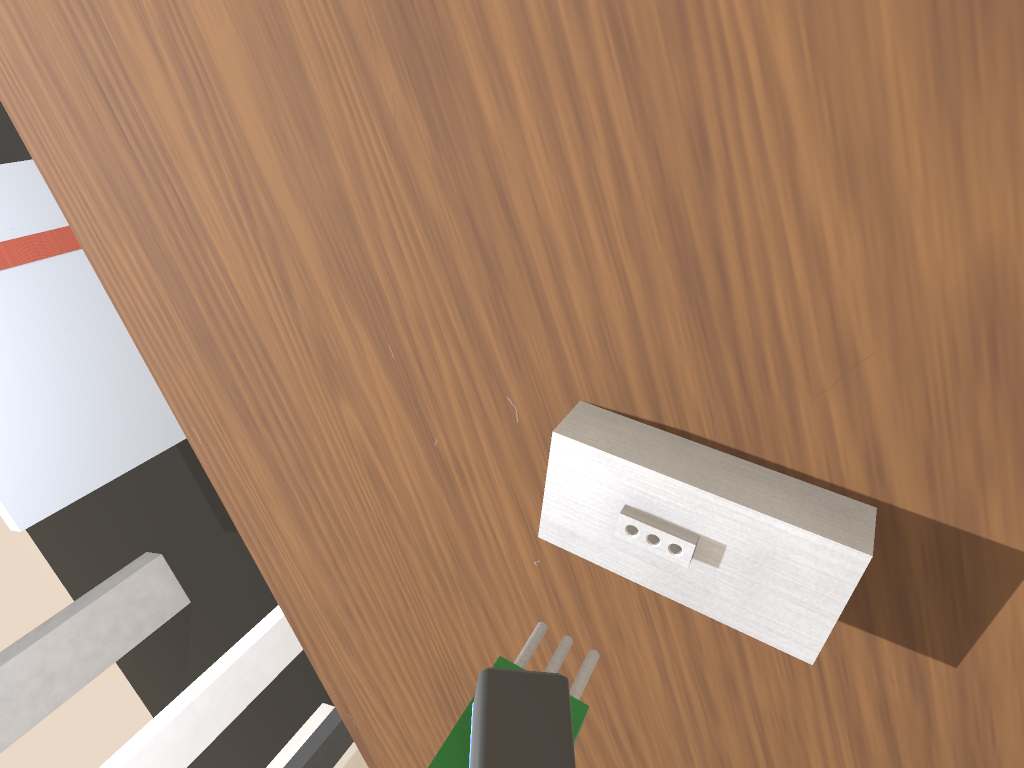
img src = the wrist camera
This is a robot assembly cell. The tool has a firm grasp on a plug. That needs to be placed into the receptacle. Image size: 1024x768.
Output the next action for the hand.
Swing the plug's rear end 4° farther from the camera, pivoting on its tip. Turn it 3° counterclockwise, as seen from its rear end. Move the plug 5.3 mm right and 3.2 mm farther from the camera. Then push it straight in.

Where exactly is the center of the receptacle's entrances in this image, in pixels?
x=653, y=540

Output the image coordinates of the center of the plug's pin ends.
x=568, y=639

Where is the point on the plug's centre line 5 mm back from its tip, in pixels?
x=556, y=660

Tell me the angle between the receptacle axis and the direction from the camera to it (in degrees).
44°

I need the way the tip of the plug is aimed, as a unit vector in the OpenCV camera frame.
[0.46, -0.39, 0.80]

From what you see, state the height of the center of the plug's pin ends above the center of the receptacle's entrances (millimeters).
36.3 mm

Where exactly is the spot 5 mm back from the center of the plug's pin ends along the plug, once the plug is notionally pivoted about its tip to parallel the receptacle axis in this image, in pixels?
x=555, y=661

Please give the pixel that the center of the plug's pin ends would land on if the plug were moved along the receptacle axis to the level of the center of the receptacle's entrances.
x=636, y=519

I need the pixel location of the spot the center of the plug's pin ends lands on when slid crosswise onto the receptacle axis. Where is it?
x=589, y=666
